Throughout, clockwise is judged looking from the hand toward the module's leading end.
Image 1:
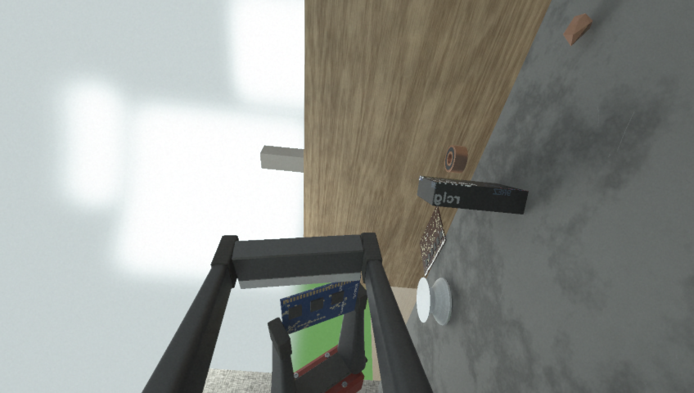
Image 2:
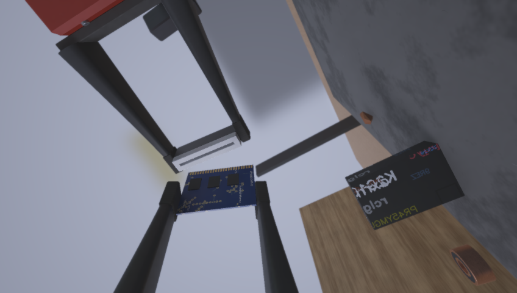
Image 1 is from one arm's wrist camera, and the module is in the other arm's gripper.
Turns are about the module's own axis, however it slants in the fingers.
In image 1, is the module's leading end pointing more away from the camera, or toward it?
toward
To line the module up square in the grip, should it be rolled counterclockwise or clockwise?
clockwise
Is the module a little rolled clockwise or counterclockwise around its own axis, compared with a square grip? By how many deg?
10° counterclockwise
